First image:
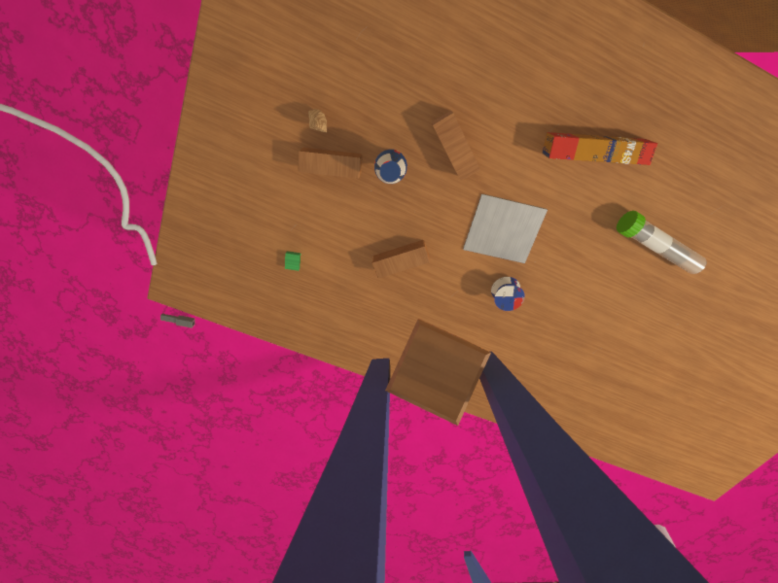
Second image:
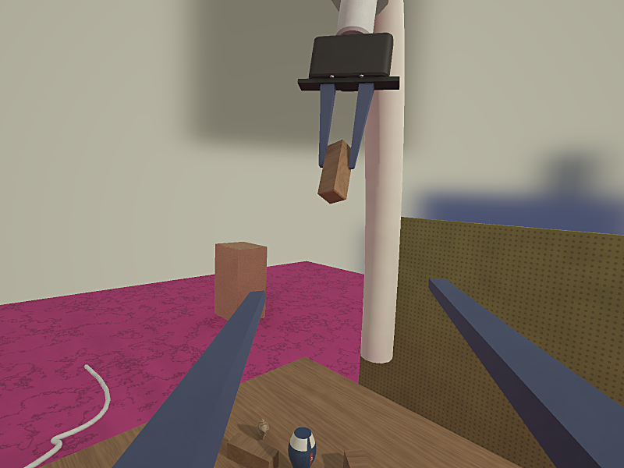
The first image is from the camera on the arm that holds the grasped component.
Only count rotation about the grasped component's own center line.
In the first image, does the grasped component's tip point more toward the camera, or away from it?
away

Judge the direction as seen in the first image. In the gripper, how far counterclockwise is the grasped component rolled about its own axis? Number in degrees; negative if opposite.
-29

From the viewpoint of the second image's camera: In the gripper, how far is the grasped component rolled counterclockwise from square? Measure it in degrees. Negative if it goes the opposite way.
29
